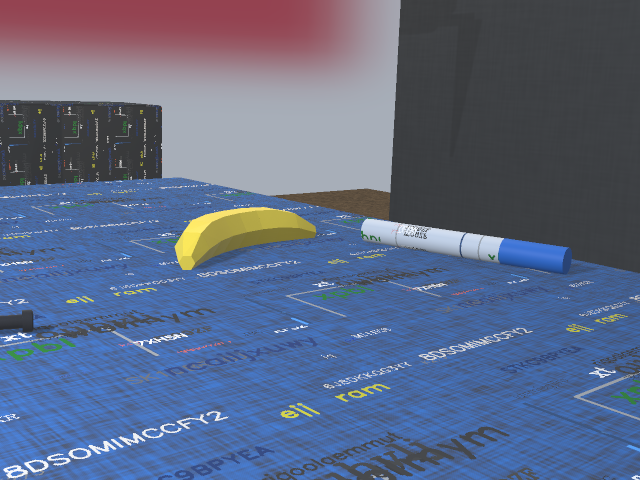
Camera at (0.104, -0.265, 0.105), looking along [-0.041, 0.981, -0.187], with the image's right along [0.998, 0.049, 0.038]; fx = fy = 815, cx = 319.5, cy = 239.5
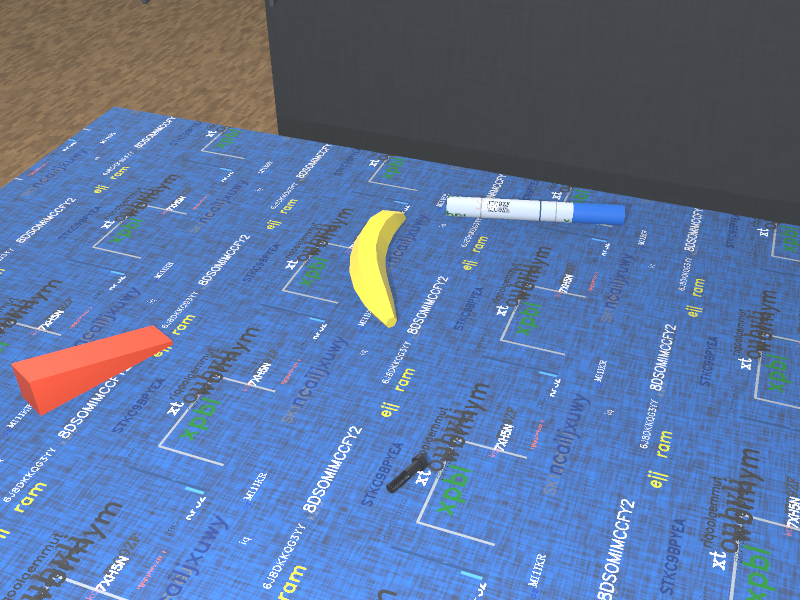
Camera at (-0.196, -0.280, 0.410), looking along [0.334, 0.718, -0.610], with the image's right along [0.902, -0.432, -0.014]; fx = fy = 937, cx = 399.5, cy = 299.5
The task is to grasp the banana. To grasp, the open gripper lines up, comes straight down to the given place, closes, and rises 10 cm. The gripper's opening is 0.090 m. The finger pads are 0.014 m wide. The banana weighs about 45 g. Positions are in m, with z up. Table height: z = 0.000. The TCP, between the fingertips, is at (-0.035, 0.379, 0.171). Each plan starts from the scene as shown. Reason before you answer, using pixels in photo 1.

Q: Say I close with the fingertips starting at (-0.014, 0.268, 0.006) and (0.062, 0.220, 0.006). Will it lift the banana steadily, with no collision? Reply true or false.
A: Open fingertips: (178, 230) and (285, 249)
Their height above the table: 0.006 m
Way in: clear.
The fingers overlap it by 0.017 m from their tips.
Width at the pads: 0.027 m
Once gripped, the pads press on it head-on.
Weight: about 45 g
Center of mass: (236, 231), 0.005 m horizontally from the middle of where it's gripped
The pads can hold that.
Answer: true

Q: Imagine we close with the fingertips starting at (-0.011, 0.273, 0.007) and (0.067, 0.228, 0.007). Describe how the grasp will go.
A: Open fingertips: (184, 227) and (293, 245)
Their height above the table: 0.007 m
Way in: clear.
The fingers overlap it by 0.016 m from their tips.
Width at the pads: 0.026 m
Once gripped, the pads press on it head-on.
Weight: about 45 g
Center of mass: (236, 231), 0.005 m horizontally from the middle of where it's gripped
The pads can hold that.
Answer: It's held firmly, and lifts cleanly.
